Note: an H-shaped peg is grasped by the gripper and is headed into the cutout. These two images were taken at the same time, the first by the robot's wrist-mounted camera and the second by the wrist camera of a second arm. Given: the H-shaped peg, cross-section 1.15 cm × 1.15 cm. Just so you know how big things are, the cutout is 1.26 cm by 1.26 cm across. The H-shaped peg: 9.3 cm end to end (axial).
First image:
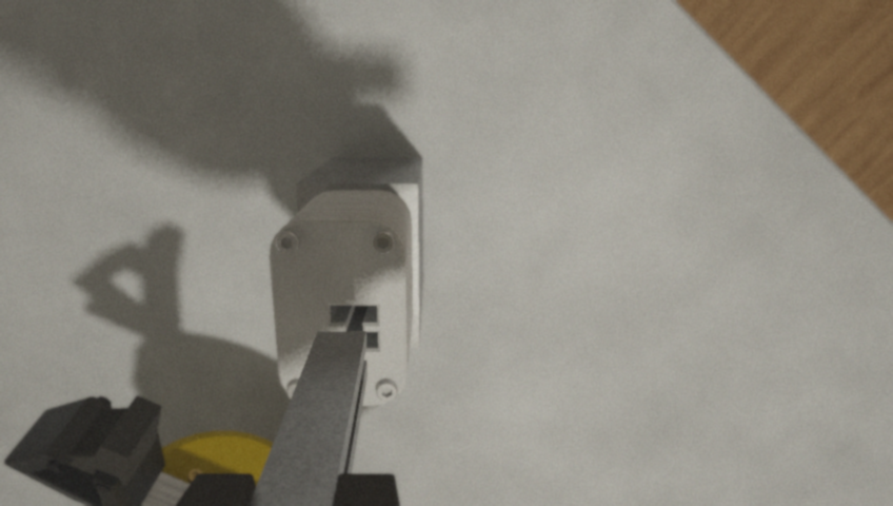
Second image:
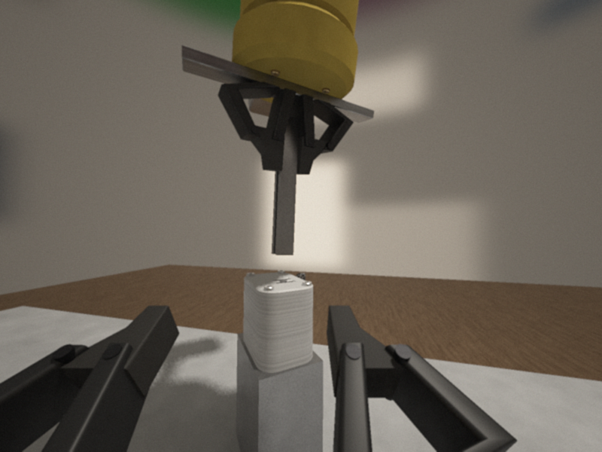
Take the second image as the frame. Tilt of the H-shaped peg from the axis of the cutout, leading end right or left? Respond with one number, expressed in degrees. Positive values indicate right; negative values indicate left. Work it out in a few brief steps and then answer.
Leading end at (282, 254)
50 mm back along its center line: (285, 181)
If it were straight, that would be at (283, 181)
The difference has a component of 2.3 px right
At about 1.46 px/mm, that's 2.3 / 1.46 = 1.6 mm
Its tail end leans asin(1.6 / 50) = 2° that way, so its leading end points left
Answer: -2
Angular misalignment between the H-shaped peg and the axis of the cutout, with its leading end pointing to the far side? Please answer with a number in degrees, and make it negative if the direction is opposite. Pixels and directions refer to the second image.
-1
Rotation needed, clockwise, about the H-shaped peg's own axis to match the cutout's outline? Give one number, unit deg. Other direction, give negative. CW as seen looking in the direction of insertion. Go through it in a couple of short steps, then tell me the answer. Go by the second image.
Across its leading end, its midline runs from (274, 254) to (290, 254)
Matched to the cutout, that would run from (274, 254) to (290, 254)
So it's rolled about 0°
Answer: 0
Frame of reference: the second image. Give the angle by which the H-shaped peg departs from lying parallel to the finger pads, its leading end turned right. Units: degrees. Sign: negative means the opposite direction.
-2
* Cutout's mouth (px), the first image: (354, 328)
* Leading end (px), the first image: (342, 353)
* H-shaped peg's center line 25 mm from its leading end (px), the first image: (328, 407)
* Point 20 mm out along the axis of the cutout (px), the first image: (342, 361)
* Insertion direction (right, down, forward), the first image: [0.00, -0.28, 0.96]
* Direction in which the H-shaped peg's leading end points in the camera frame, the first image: [-0.04, -0.27, 0.96]
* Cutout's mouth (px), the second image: (282, 280)
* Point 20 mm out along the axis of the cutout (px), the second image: (283, 250)
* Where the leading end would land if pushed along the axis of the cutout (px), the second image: (282, 280)
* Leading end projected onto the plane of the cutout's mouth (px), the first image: (352, 325)
